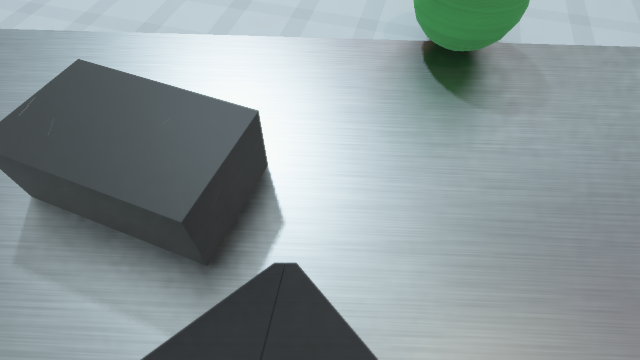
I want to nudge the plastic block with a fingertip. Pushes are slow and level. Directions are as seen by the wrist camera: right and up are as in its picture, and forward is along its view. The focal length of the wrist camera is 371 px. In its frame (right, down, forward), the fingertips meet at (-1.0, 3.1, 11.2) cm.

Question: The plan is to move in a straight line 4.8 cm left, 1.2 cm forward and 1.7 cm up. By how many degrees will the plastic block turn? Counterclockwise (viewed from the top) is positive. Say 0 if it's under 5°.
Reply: -17

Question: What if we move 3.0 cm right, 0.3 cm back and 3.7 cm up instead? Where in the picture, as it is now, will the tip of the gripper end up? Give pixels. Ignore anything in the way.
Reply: (388, 160)

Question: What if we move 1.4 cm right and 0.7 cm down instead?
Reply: (330, 306)

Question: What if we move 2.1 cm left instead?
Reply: (217, 283)
